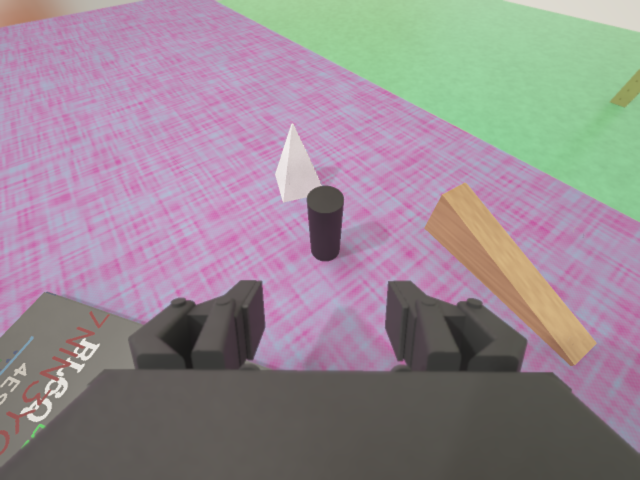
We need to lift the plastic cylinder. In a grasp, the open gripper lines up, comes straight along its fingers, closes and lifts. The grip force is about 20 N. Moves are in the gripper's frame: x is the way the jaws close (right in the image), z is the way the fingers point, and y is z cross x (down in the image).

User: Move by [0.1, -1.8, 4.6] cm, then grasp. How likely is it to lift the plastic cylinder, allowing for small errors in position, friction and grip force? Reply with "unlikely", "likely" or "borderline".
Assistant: unlikely

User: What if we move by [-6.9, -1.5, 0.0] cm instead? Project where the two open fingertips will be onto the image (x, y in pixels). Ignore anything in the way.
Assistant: [99, 271] and [223, 271]

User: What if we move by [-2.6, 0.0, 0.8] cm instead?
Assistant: [213, 295] and [326, 295]
